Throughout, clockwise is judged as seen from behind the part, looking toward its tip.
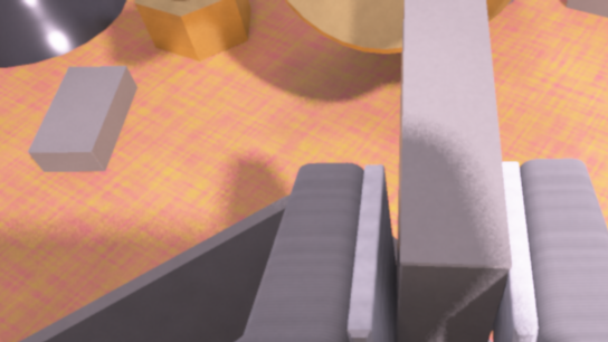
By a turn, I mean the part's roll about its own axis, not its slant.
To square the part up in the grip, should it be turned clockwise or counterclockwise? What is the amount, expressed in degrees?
6 deg counterclockwise
